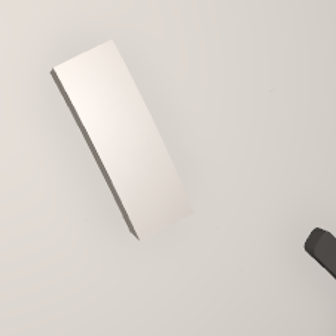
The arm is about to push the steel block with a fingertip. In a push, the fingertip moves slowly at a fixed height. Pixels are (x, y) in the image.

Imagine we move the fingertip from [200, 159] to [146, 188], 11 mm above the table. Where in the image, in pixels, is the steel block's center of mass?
[123, 140]

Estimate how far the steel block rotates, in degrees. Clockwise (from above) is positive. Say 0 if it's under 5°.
24
